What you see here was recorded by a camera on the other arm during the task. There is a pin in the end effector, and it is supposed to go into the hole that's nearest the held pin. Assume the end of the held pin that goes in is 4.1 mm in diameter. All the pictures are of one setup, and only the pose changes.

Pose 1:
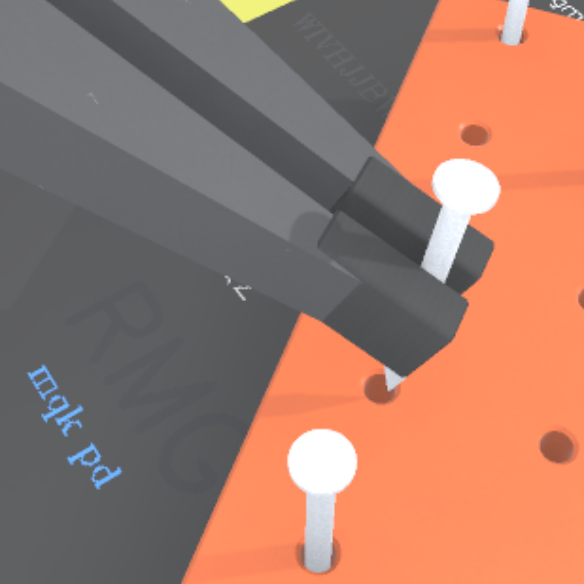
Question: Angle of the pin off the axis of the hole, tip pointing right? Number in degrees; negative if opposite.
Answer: -6.8
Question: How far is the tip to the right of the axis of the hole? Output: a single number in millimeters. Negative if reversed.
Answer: 1.6
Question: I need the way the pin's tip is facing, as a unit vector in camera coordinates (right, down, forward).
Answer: [-0.14, 0.63, 0.77]

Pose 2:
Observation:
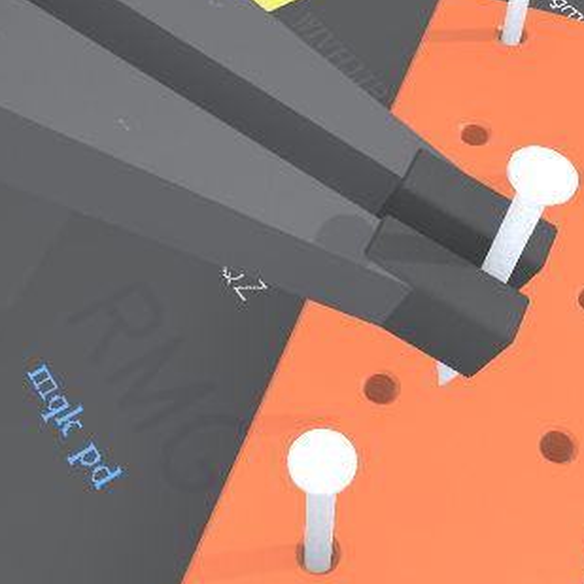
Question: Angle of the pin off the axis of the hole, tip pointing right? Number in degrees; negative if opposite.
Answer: -7.6
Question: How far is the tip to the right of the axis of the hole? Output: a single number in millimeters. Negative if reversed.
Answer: 9.9
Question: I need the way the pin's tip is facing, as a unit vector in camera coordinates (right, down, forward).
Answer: [-0.16, 0.62, 0.77]

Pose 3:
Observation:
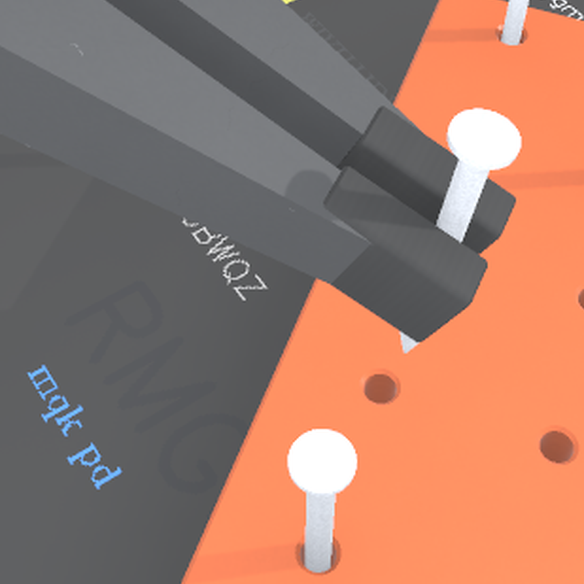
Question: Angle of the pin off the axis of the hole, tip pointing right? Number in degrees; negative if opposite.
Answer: -5.9
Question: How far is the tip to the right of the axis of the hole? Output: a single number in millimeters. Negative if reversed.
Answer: 3.3
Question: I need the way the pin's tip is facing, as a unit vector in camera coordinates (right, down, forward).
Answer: [-0.12, 0.59, 0.80]

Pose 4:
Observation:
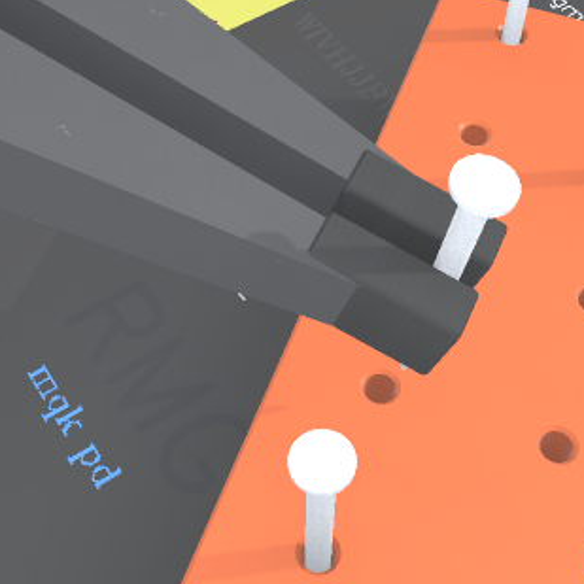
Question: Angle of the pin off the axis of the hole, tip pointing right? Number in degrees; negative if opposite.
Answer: -6.8
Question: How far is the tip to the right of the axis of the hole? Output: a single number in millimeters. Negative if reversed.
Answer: 3.4
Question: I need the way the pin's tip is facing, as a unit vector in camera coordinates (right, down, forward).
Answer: [-0.12, 0.54, 0.83]

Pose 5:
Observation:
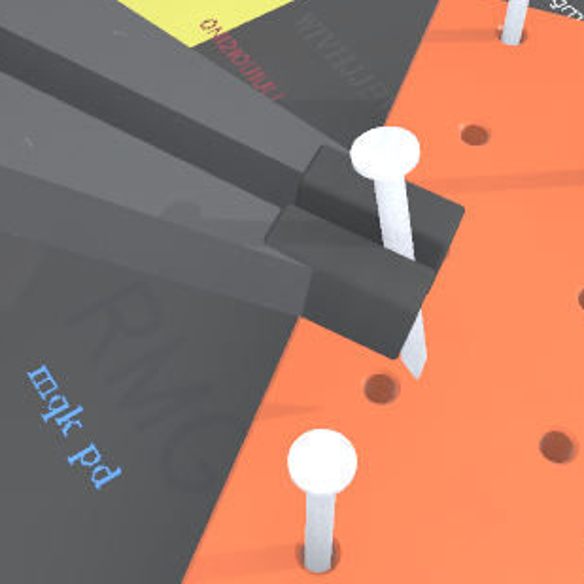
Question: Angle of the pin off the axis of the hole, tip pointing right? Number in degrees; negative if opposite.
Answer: 10.3
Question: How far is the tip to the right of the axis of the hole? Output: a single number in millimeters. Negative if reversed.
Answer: 5.9
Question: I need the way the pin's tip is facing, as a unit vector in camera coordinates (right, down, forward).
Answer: [0.15, 0.66, 0.74]

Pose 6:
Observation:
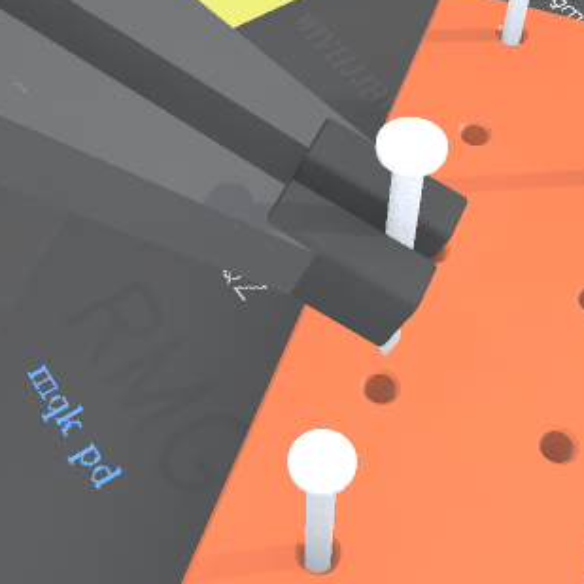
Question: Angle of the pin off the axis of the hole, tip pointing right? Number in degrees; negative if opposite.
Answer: 0.0
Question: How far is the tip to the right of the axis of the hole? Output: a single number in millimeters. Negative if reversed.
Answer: 0.0
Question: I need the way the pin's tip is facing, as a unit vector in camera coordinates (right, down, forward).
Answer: [-0.01, 0.59, 0.81]

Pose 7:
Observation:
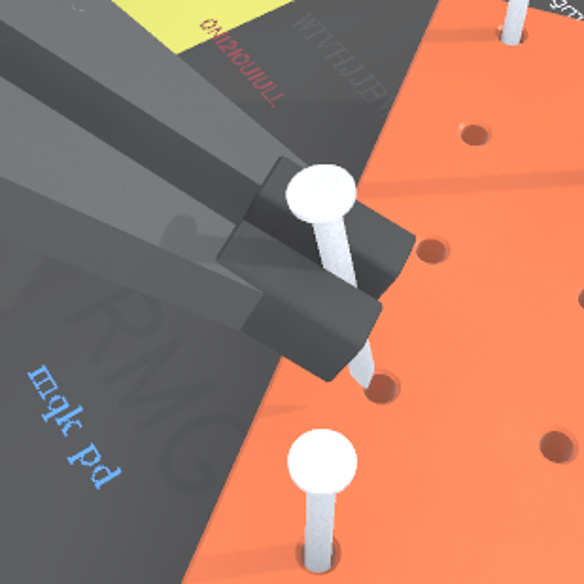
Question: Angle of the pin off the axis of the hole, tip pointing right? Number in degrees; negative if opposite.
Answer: 9.3
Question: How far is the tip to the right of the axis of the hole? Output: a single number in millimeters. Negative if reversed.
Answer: -2.4
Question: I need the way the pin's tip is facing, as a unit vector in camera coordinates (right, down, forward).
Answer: [0.15, 0.59, 0.79]

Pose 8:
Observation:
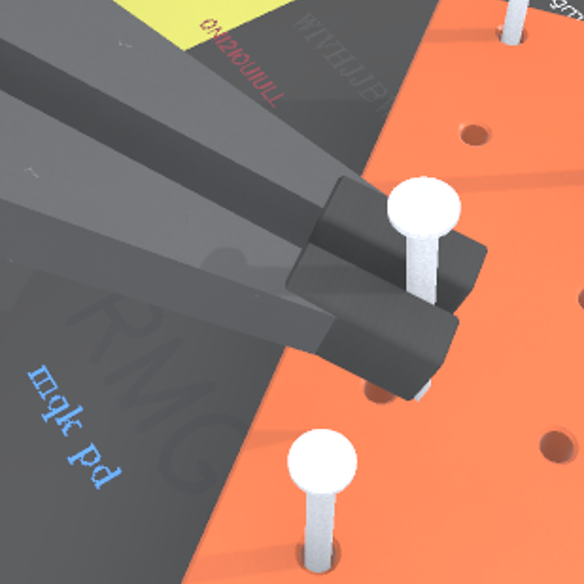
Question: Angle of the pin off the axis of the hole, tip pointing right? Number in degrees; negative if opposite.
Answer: 4.2
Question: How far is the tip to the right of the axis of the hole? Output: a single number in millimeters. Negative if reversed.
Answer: 6.5
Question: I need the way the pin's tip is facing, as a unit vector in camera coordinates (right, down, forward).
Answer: [0.06, 0.58, 0.81]
